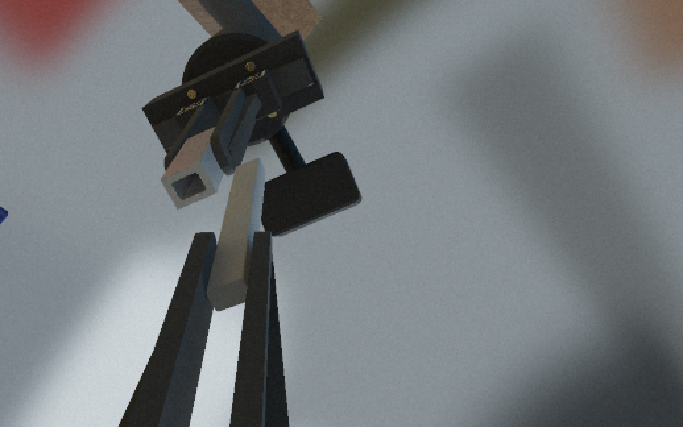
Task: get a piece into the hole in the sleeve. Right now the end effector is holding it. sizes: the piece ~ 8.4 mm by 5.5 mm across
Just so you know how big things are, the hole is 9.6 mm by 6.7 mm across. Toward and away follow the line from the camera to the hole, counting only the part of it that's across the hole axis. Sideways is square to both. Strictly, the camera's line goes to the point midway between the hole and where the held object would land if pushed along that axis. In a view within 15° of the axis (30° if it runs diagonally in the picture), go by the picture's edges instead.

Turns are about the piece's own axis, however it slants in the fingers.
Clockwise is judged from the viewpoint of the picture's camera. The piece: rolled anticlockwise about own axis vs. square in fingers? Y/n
yes
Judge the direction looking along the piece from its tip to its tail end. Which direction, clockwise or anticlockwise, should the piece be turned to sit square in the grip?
anticlockwise
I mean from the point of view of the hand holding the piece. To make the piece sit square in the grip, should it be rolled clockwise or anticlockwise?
clockwise
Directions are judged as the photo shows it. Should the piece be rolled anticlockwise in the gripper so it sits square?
no
